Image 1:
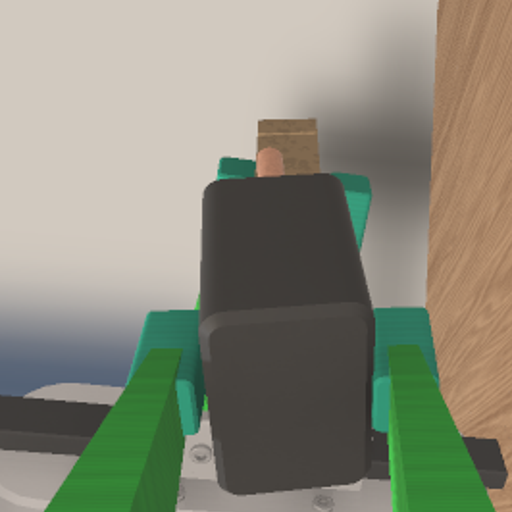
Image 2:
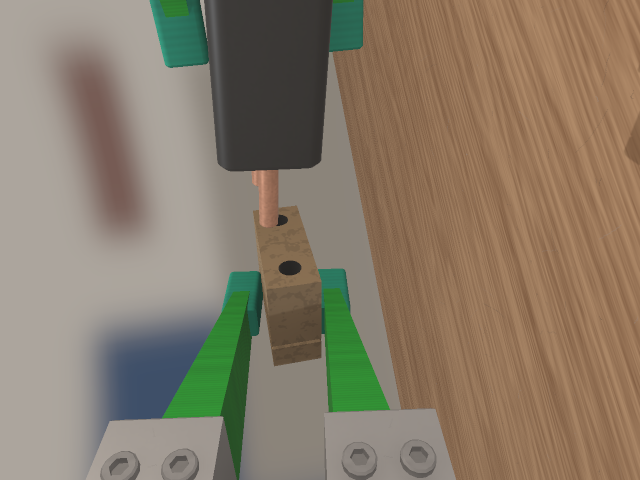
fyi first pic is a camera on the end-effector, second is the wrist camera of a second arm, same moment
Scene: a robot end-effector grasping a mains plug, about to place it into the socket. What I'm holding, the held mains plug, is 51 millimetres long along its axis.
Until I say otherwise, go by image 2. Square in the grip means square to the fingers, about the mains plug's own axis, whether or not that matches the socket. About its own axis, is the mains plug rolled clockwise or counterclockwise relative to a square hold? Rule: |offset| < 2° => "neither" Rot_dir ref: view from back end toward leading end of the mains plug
neither
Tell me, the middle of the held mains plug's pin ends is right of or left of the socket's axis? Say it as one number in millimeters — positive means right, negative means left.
-4
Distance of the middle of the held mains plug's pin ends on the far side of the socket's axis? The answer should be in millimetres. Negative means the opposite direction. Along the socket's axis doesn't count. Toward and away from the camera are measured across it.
12
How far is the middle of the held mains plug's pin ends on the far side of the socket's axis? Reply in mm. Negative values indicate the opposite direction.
12
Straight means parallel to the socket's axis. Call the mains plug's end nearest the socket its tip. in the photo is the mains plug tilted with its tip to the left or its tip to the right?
left
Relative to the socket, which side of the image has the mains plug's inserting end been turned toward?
Left
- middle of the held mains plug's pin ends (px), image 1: [272, 205]
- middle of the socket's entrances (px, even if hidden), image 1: [291, 251]
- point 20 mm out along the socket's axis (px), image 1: [291, 316]
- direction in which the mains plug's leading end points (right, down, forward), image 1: [-0.14, -0.57, 0.81]
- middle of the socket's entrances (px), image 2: [283, 242]
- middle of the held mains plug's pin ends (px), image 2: [264, 202]
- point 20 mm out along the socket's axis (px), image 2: [278, 165]
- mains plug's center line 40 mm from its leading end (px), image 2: [262, 29]
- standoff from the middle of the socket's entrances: 4 mm
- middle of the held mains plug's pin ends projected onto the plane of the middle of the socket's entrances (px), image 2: [265, 215]
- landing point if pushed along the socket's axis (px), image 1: [272, 194]
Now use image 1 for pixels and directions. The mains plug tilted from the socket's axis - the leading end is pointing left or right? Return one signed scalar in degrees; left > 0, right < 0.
4
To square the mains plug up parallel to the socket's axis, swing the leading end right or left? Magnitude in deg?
right, 4°
